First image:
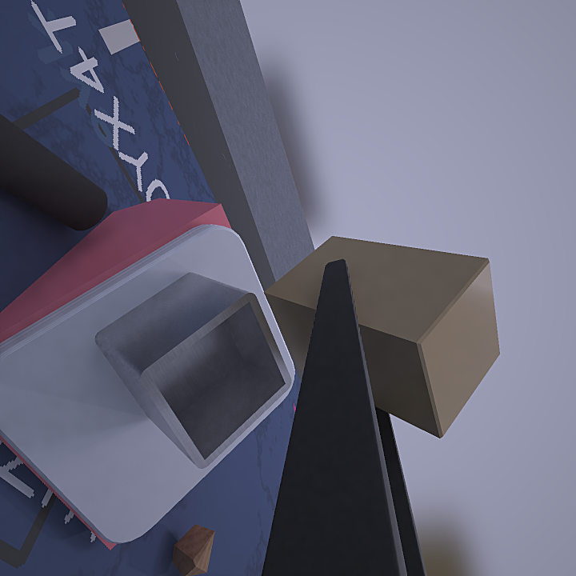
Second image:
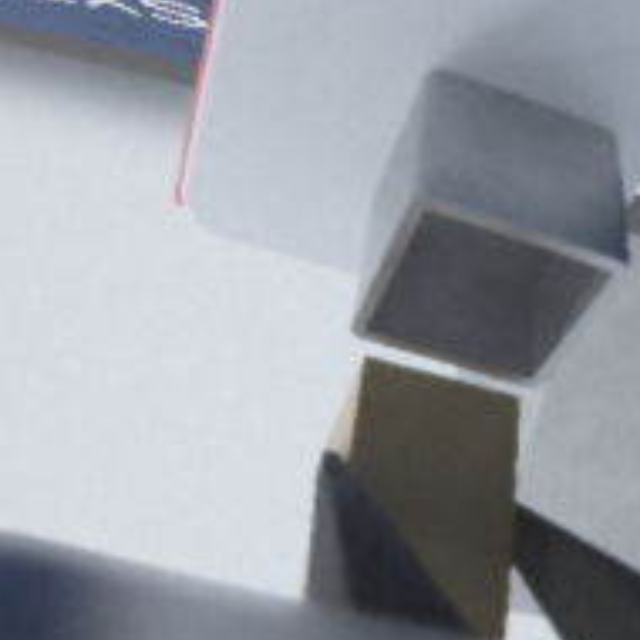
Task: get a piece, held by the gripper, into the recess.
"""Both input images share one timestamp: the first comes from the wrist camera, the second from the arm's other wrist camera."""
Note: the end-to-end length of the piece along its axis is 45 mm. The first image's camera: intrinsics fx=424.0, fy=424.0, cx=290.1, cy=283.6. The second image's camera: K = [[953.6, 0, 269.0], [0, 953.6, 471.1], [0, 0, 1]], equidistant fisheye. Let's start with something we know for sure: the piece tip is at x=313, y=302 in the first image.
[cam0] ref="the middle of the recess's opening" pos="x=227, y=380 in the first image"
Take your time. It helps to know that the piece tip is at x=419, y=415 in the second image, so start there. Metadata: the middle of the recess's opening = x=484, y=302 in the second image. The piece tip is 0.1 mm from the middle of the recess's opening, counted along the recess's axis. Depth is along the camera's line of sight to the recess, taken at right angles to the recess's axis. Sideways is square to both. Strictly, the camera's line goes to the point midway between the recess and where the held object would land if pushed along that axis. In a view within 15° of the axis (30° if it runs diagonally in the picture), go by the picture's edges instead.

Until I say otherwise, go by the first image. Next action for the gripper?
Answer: Roll the piece 2 deg clockwise, as seen from its back end. Move the piece 28.2 mm toward the bottom of the picture and 17.1 mm toward the viewer. Then slide it straight in.
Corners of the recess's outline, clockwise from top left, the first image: x=150, y=377, x=249, y=301, x=285, y=383, x=204, y=460
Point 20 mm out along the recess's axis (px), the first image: x=278, y=414
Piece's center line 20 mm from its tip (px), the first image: x=369, y=319
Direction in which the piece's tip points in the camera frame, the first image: [-0.66, -0.19, 0.73]
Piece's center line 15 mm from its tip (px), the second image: x=410, y=489
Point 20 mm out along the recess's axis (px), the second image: x=477, y=412
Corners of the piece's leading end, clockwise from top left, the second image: x=366, y=355, x=516, y=395, x=464, y=468, x=330, y=434
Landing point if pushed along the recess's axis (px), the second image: x=419, y=415
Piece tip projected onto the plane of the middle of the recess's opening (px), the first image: x=313, y=301
